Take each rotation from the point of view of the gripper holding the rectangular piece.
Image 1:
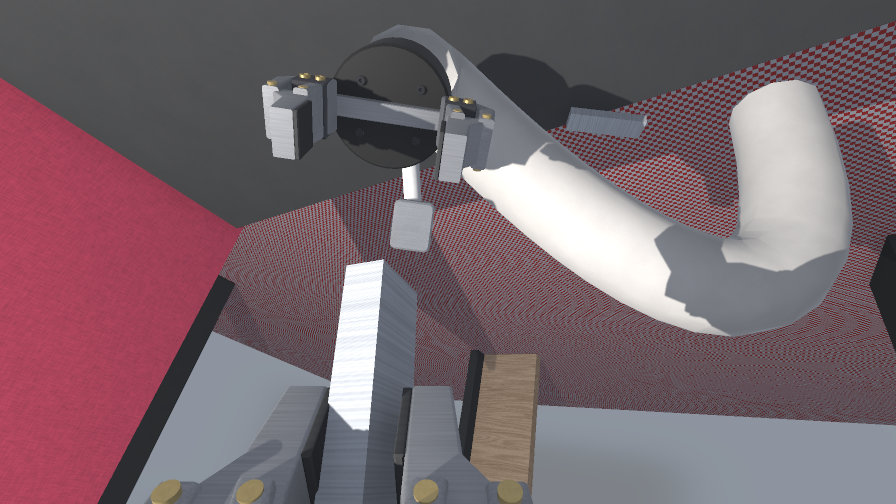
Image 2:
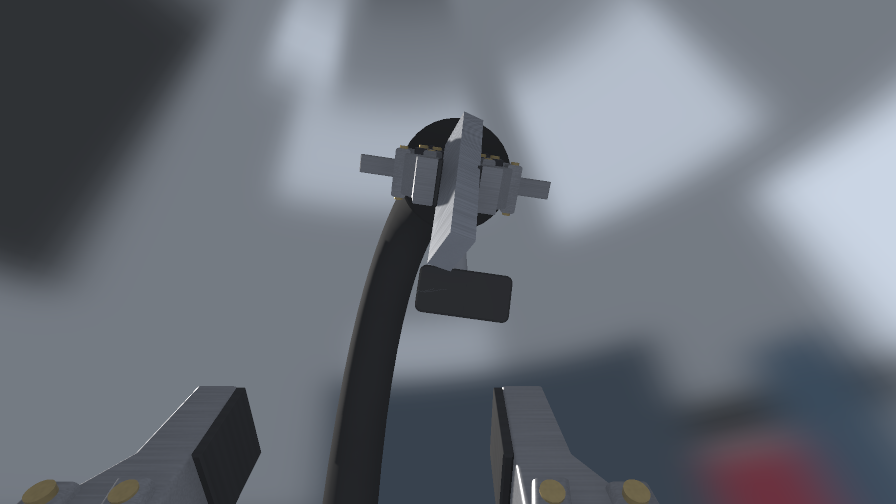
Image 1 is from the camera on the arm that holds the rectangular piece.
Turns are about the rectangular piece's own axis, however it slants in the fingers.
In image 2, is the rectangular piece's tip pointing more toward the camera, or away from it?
toward
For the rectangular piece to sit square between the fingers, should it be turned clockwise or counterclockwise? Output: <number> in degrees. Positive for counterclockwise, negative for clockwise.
-18
